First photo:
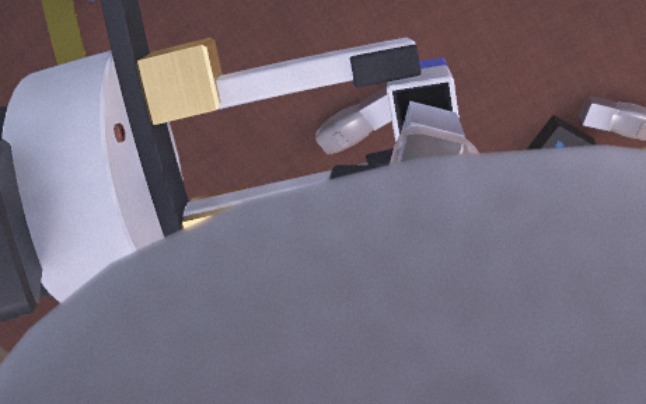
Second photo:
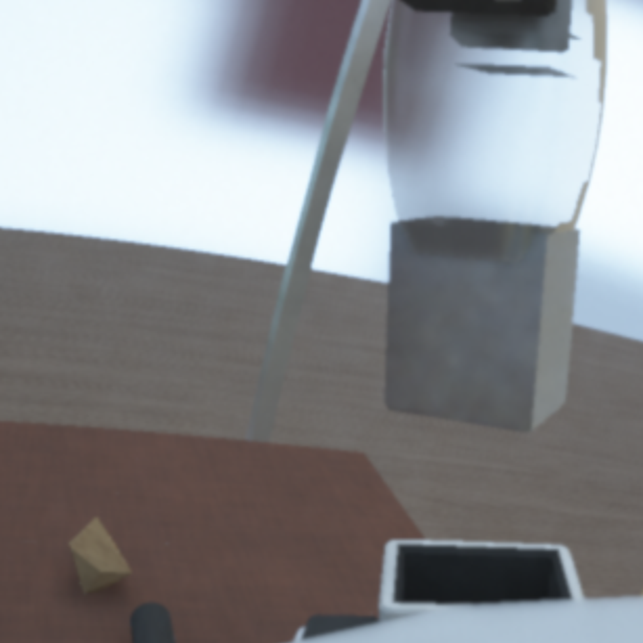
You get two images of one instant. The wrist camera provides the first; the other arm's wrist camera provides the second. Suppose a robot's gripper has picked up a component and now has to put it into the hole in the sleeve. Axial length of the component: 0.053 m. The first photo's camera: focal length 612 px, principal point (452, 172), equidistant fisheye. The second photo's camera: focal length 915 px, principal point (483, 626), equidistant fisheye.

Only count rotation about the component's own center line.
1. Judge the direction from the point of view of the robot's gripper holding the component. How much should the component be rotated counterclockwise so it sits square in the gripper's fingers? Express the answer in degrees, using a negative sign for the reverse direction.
14
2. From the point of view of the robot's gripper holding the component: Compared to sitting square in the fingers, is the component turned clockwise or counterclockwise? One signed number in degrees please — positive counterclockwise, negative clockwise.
-14
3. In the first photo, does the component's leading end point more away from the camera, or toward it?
away
